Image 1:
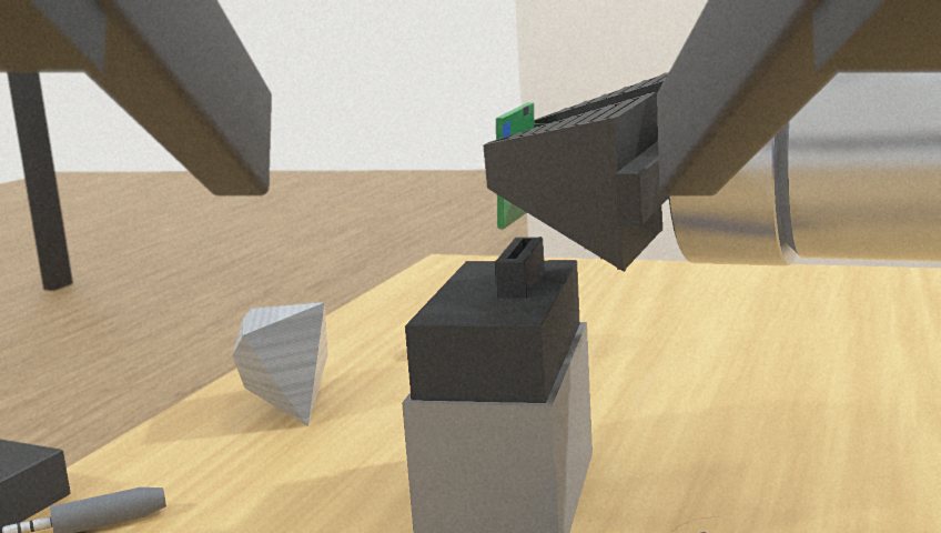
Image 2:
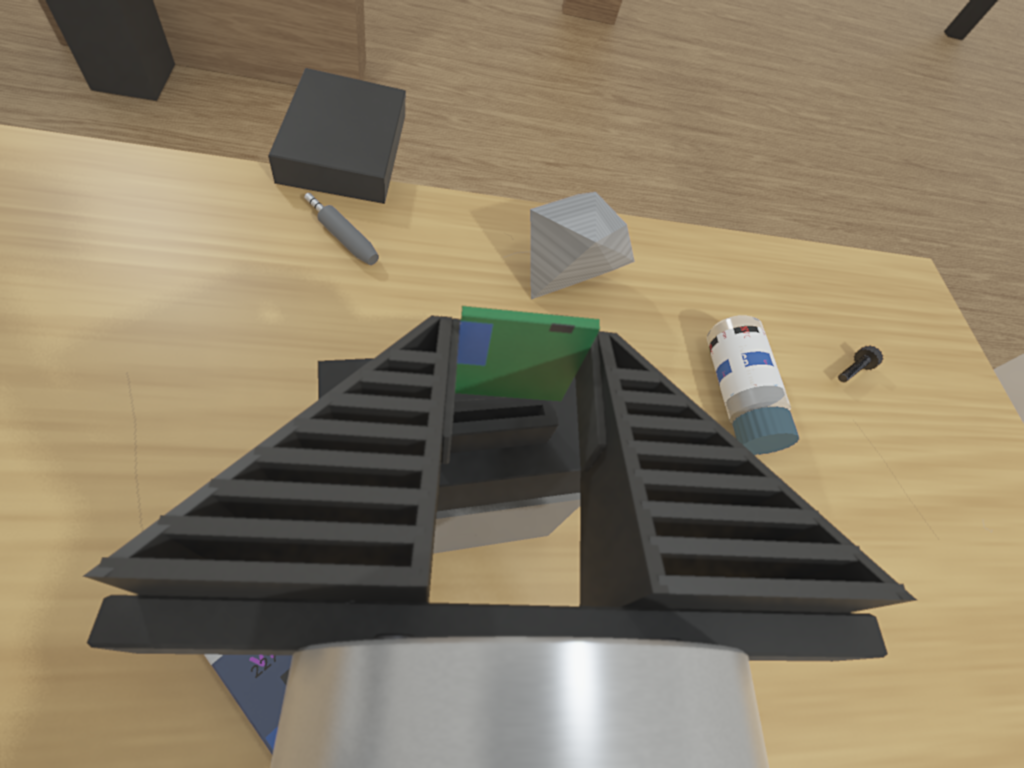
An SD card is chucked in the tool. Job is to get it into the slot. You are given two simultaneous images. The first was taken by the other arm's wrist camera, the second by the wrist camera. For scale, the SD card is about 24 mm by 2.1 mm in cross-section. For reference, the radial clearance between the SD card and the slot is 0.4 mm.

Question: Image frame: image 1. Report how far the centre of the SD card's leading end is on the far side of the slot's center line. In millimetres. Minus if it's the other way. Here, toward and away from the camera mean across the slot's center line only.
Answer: +1.9
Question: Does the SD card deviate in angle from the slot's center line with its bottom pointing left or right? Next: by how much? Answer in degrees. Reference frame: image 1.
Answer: Left, 3°
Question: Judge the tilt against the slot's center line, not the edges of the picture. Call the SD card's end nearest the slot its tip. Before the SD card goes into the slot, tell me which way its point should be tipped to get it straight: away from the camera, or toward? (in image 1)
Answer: Toward
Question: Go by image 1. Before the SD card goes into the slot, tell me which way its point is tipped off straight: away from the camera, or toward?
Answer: Away
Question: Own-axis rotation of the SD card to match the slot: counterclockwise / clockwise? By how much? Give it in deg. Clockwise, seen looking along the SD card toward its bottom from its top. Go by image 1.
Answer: Counterclockwise, 11°
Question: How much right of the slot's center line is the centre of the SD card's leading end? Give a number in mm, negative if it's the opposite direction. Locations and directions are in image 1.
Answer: -0.4
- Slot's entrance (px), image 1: (519, 248)
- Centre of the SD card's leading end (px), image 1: (516, 218)
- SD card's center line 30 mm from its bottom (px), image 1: (515, 116)
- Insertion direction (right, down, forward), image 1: [0.07, 0.97, 0.24]
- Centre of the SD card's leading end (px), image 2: (508, 393)
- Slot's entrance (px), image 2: (494, 414)
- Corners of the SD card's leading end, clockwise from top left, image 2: (455, 385), (560, 393), (560, 401), (454, 393)
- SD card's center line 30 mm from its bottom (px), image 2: (530, 322)
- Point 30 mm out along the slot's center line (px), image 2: (521, 344)
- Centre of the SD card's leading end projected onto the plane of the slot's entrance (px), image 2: (501, 410)
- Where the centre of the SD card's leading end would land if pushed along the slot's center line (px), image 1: (518, 246)
